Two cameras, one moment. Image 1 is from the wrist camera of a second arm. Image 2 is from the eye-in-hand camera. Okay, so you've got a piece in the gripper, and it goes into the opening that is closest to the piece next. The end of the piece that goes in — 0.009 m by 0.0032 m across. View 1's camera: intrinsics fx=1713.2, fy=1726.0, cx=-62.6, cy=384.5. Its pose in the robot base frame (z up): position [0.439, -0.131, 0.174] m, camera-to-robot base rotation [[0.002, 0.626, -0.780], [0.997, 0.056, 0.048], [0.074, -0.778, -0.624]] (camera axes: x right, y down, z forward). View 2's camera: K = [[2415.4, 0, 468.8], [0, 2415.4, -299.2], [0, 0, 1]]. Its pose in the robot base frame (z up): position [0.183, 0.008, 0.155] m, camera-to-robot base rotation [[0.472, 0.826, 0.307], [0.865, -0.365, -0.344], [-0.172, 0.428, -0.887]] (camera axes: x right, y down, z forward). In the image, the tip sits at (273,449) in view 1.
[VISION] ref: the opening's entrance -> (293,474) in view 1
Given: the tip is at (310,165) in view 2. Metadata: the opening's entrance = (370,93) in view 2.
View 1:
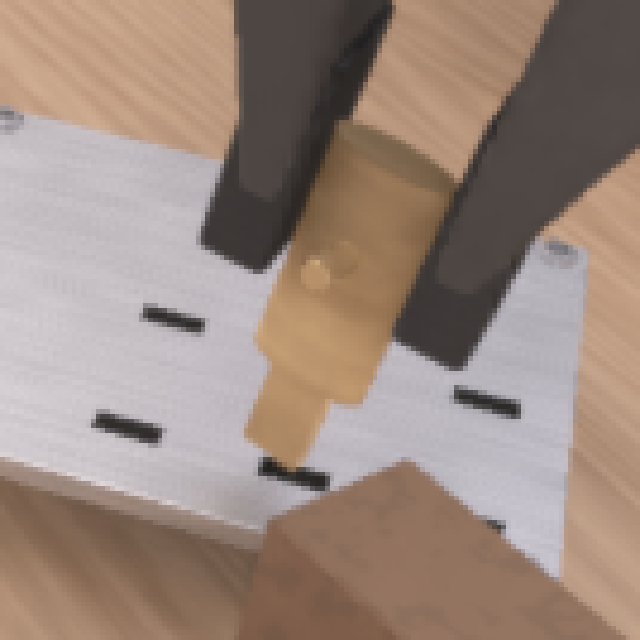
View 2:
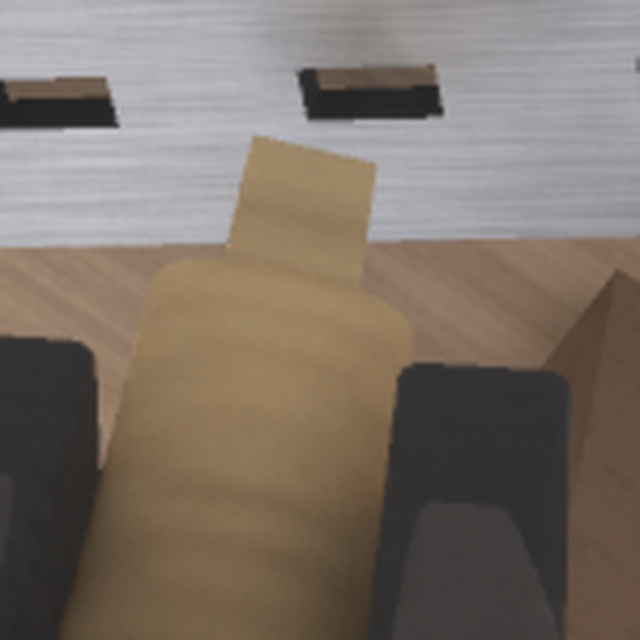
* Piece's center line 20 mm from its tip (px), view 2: (273,362)
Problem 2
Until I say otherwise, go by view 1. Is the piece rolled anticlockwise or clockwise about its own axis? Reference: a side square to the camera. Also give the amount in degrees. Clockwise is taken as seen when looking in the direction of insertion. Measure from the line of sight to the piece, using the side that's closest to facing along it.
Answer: Can't tell exactly from this view: probably between 37.0° clockwise and 8.0° clockwise. I'd look again from closer, or from another side.
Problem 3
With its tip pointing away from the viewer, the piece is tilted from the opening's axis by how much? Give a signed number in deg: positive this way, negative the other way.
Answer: 1.8
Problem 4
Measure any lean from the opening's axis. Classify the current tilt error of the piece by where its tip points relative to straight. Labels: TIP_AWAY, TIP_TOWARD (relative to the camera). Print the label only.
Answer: TIP_AWAY
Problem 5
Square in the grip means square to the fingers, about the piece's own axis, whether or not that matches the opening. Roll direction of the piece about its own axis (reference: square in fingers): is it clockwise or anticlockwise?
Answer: Clockwise
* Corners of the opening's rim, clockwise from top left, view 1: (261,455), (331,474), (326,494), (255,474)
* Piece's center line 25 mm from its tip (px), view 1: (331,314)
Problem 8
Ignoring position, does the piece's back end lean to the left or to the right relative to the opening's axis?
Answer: Right
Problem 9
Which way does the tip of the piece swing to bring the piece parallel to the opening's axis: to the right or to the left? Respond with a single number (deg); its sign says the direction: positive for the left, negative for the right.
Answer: -6.5
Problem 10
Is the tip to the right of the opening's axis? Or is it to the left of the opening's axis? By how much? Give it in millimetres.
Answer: Left, 3.6 mm
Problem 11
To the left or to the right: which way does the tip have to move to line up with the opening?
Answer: Right
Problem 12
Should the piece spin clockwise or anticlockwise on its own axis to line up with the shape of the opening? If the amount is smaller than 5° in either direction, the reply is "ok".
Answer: Anticlockwise
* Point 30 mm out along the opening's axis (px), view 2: (266,378)
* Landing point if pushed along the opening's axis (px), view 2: (327,121)
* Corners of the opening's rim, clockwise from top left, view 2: (295,69), (434,64), (444,117), (307,121)
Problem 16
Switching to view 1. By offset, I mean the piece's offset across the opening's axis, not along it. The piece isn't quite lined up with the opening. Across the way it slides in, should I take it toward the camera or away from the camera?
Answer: away
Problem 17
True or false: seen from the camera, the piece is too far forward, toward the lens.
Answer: True
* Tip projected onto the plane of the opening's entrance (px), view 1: (266,477)
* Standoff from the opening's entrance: 5.3 mm
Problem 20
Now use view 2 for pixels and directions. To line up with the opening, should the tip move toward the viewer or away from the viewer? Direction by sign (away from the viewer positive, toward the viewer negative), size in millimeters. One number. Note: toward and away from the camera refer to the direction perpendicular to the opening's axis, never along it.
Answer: -3.7
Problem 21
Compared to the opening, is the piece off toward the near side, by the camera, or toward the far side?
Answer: Toward the far side, 3.7 mm.
